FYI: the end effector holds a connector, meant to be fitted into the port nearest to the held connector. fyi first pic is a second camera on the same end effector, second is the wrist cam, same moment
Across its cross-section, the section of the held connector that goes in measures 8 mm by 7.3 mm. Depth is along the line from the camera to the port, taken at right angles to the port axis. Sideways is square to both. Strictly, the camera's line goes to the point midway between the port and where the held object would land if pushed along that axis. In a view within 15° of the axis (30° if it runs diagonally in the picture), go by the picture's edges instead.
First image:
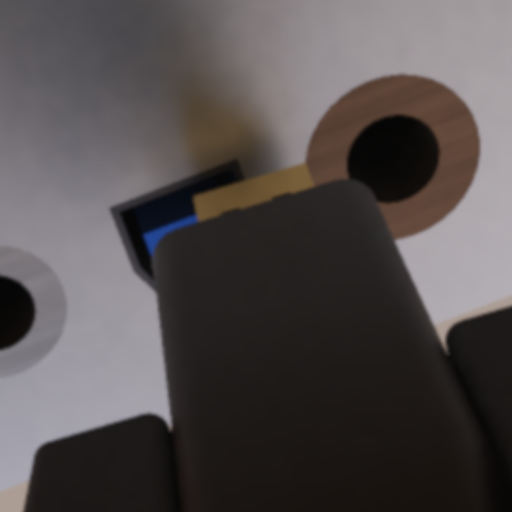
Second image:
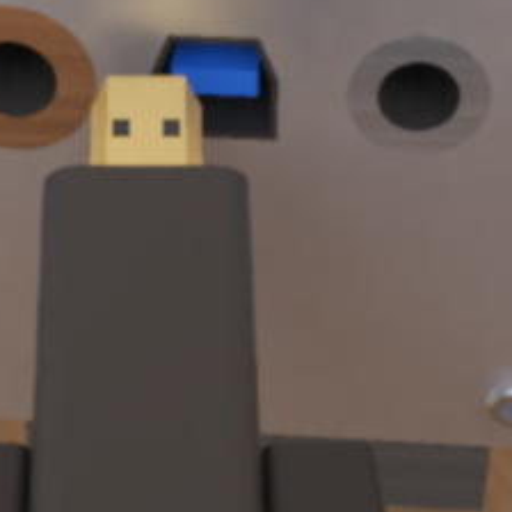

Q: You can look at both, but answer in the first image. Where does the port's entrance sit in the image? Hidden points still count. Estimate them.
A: (192,236)
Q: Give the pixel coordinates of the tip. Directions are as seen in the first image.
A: (263,225)
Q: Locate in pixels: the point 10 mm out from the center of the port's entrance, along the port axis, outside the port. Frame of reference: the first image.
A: (222,300)
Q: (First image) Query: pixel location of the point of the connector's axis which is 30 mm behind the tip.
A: (320,424)
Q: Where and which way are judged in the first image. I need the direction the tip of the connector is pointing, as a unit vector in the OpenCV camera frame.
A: [0.00, -0.32, 0.95]
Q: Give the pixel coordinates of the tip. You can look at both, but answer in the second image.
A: (146,112)
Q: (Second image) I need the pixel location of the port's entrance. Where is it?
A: (213,88)
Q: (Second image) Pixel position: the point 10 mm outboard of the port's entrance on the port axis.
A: (201,170)
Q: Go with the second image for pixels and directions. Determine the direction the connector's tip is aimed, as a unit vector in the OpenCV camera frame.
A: [0.00, -0.82, 0.57]
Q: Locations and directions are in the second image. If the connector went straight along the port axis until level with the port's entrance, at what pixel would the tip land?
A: (150,88)
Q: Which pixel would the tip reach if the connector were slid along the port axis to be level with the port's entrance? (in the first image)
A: (254,208)
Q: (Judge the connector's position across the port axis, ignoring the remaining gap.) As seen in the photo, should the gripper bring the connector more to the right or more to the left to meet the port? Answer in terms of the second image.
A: It should bring it more to the right.
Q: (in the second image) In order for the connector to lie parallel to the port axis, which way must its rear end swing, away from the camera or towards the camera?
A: towards
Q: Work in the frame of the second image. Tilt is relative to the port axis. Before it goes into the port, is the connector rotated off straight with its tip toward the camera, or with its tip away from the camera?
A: It's rotated with its tip toward the camera.
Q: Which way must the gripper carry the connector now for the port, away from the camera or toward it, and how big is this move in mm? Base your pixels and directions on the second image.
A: Toward the camera, 1.0 mm.
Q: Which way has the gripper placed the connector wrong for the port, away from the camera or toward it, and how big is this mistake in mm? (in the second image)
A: Away from the camera, 1.0 mm.
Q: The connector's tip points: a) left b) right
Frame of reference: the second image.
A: a
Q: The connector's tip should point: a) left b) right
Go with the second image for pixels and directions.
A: b
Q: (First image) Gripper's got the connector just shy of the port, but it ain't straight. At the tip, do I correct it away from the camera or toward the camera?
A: Toward
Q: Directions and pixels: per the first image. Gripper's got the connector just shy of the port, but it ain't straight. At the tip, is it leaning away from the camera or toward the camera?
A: Away
